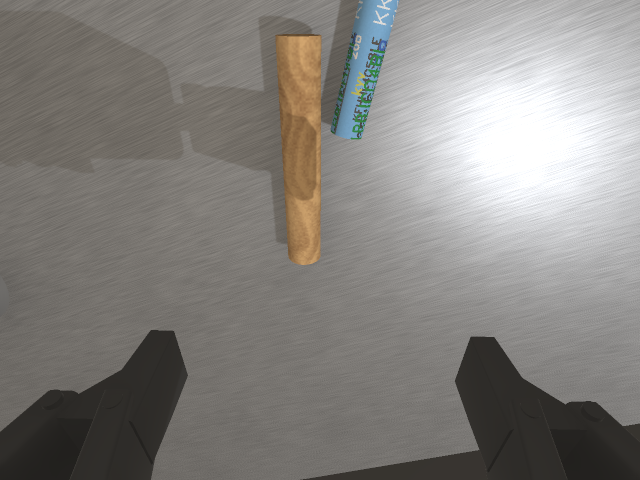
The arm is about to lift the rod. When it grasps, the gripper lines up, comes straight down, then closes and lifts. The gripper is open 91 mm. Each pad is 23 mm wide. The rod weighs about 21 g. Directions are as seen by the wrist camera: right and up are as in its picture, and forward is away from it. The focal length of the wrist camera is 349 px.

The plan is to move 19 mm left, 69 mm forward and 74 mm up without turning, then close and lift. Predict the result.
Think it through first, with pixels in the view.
Open fingertips: (198, 170) and (372, 173)
Their height above the table: 10 mm
Way in: clear.
The fingers overlap it by 10 mm from their tips.
Width at the pads: 19 mm
Once gripped, the pads press on it head-on.
Weight: about 21 g
Center of mass: (301, 164), 4 mm horizontally from the middle of where it's gripped
The pads can hold that.
Answer: It's held firmly, and lifts cleanly.
